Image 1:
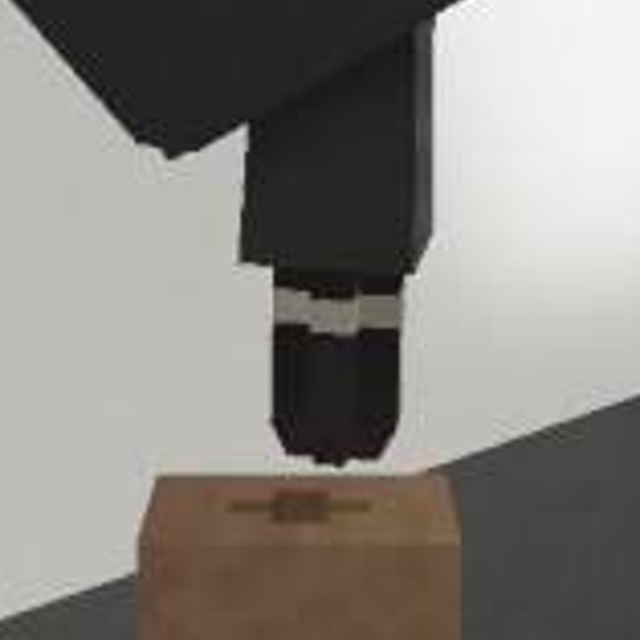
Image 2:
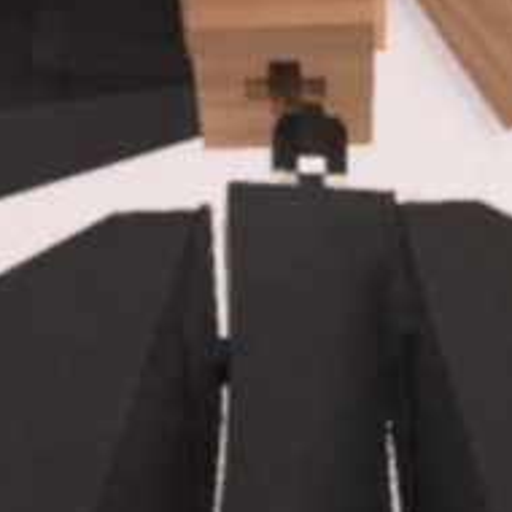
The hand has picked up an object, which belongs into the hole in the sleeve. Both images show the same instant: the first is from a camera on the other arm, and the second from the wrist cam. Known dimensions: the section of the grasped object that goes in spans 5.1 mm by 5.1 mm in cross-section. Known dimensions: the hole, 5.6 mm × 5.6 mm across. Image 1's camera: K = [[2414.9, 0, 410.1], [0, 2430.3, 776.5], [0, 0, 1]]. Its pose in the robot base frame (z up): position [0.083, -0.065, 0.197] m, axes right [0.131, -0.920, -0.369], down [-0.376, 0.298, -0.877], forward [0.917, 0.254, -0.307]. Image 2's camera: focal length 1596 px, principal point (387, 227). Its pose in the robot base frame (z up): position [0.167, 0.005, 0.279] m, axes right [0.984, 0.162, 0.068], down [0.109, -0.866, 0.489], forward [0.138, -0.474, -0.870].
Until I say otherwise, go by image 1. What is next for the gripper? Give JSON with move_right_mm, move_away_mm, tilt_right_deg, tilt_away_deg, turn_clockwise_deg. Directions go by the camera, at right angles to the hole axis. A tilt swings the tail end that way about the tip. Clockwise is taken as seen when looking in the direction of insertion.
{"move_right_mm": -1.3, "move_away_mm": -1.6, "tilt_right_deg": -2, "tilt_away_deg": 2, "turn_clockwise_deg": -6}
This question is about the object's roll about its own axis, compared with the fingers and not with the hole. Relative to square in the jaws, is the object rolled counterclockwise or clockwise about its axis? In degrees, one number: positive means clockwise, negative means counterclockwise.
6
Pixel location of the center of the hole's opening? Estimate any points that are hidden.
(300, 506)
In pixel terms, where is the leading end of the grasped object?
(334, 455)
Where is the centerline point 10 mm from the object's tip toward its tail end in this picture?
(342, 201)
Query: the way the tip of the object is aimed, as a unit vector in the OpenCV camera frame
[-0.04, 0.93, 0.37]
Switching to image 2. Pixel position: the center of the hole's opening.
(285, 89)
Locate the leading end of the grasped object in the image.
(309, 120)
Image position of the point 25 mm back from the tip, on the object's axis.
(304, 439)
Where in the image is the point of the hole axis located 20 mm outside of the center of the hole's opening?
(290, 327)
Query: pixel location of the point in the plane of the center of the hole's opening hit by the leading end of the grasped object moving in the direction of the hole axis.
(309, 101)
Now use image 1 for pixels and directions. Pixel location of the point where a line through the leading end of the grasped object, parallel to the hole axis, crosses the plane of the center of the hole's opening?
(334, 497)
